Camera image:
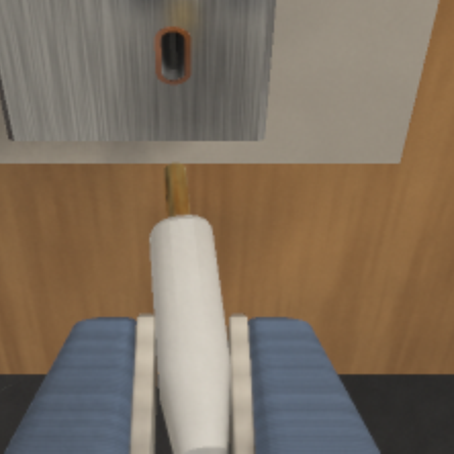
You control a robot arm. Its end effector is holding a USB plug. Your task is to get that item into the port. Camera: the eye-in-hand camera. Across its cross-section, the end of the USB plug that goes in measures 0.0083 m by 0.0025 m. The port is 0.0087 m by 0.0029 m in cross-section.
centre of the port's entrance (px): [173, 56]
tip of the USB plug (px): [175, 182]
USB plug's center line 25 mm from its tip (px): [200, 440]
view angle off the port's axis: 48°
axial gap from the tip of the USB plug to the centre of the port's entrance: 10.3 mm
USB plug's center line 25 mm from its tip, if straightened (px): [169, 439]
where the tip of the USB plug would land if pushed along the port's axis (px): [176, 109]
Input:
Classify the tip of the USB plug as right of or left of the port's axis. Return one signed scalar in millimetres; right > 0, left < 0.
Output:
0.6
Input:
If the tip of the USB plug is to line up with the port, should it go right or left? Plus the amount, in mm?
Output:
left, 0.6 mm
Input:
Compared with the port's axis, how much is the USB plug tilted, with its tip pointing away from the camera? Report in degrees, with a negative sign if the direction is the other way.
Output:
-1
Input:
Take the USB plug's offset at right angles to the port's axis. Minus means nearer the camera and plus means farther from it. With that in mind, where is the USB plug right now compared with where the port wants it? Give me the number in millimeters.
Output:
+9.9 mm
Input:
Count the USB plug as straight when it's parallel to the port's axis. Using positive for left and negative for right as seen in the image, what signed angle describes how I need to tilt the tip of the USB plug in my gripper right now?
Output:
-6°
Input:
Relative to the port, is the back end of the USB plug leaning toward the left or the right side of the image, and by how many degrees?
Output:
Toward the right side, 6 degrees
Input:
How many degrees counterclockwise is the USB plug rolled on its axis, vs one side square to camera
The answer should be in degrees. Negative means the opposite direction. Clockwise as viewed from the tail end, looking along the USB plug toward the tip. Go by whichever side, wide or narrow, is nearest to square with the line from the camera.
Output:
-3
